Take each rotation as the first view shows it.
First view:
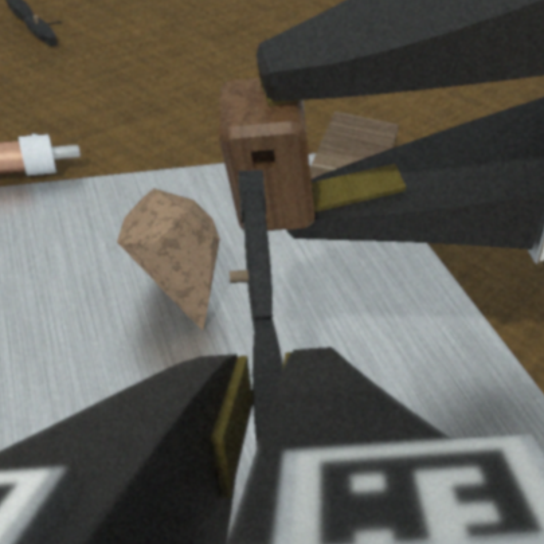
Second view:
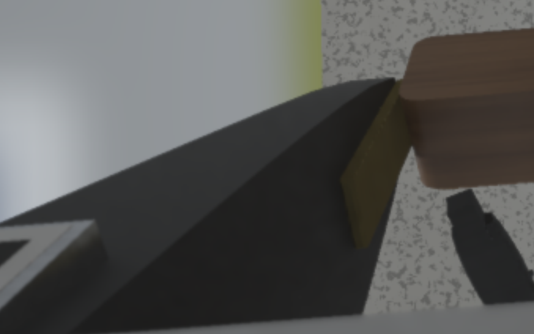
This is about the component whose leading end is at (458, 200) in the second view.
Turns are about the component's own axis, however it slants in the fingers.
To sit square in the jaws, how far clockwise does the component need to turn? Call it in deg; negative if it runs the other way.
-10
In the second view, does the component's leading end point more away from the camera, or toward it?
Toward
